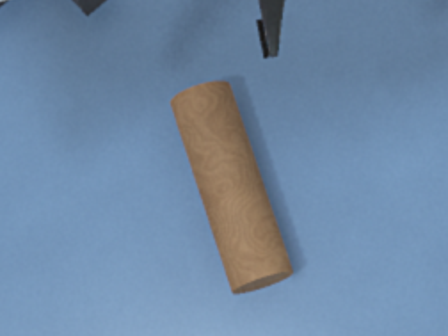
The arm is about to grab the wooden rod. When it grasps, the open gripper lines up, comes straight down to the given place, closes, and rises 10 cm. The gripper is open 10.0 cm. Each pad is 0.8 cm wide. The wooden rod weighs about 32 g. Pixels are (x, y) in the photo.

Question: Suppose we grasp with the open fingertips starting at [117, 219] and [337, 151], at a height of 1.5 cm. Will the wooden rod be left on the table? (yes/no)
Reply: no
